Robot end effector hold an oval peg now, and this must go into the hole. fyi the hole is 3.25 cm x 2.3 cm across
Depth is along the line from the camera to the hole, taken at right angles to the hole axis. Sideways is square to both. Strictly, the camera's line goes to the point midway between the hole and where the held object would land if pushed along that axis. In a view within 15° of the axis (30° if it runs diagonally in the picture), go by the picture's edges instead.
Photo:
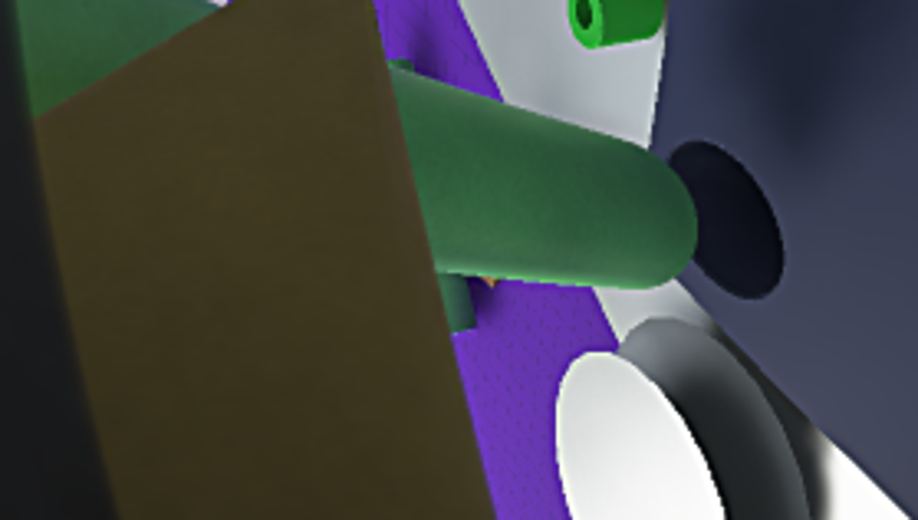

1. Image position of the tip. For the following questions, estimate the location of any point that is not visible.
(617, 212)

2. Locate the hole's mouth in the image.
(719, 217)

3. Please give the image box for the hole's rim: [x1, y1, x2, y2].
[664, 141, 781, 296]

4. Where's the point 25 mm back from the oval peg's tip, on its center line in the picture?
(521, 193)

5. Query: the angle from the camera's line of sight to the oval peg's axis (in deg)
33

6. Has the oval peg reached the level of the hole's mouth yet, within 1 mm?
no

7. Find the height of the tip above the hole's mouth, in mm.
15

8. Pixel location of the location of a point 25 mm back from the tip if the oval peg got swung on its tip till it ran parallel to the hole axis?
(471, 246)

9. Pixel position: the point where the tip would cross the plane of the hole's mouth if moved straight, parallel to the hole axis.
(695, 191)

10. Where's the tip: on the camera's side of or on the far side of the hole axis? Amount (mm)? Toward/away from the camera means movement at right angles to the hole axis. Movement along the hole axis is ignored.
5 mm to the far side

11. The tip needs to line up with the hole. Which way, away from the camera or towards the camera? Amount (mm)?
5 mm towards

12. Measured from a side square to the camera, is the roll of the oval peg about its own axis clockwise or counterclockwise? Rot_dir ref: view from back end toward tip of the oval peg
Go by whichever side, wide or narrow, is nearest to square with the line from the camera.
clockwise

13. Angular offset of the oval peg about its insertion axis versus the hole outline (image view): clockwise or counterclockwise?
counterclockwise

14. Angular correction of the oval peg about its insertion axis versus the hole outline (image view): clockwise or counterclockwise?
clockwise

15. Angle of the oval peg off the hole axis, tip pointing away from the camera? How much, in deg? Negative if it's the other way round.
32

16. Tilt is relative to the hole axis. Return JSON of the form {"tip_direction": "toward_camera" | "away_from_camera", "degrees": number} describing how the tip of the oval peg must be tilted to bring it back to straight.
{"tip_direction": "toward_camera", "degrees": 32}

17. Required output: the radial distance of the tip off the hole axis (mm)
7
